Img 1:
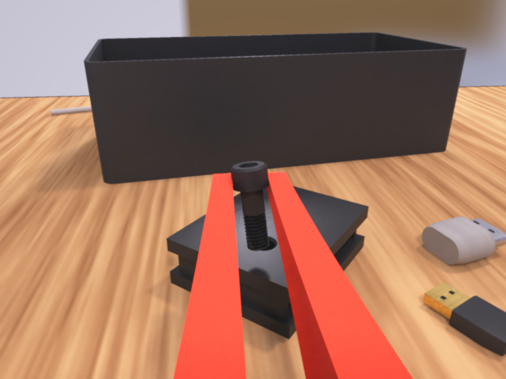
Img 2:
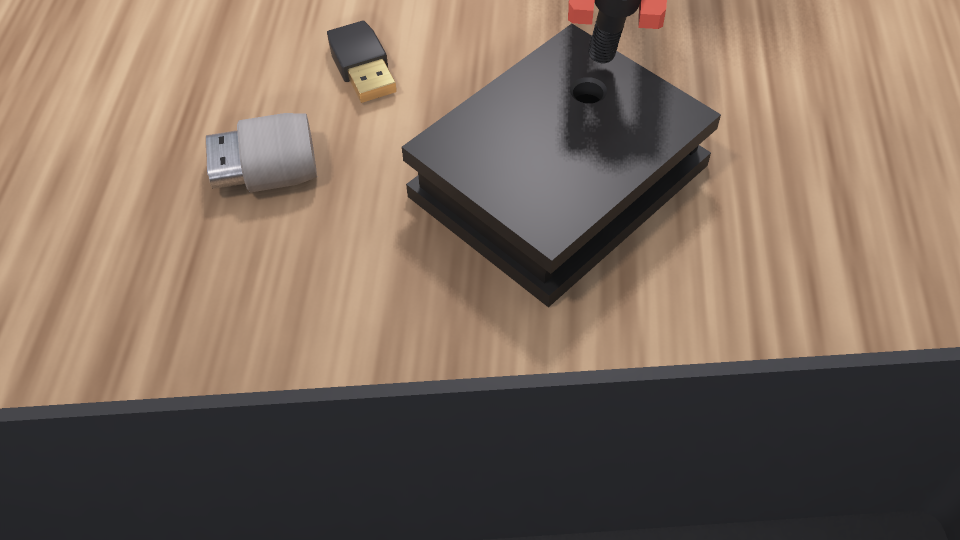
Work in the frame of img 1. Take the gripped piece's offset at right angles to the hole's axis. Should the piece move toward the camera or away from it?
away
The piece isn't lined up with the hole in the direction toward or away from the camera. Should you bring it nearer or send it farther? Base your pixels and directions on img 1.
Farther
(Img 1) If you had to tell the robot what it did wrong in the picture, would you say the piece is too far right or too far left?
I'd say it's too far left.
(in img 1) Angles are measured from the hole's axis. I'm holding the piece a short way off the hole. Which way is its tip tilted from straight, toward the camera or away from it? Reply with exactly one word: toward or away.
toward
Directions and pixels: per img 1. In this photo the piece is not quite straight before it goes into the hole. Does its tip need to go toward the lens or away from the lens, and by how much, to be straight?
Away from the lens, 8°
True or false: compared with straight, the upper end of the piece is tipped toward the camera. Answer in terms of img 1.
False
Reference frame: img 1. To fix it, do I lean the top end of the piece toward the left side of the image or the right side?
Right side
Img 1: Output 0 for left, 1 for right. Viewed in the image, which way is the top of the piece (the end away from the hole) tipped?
0
